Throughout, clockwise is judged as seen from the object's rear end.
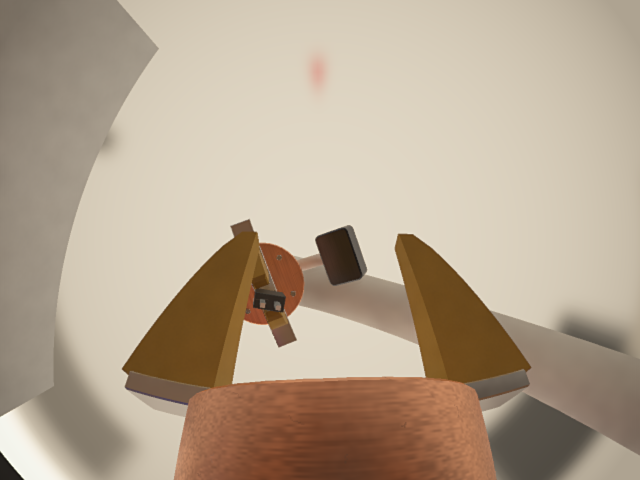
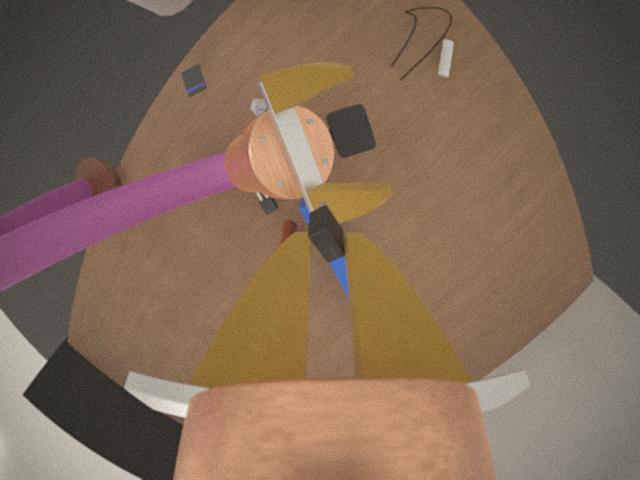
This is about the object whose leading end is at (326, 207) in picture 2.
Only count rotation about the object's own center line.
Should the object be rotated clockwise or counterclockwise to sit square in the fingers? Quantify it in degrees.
31° clockwise
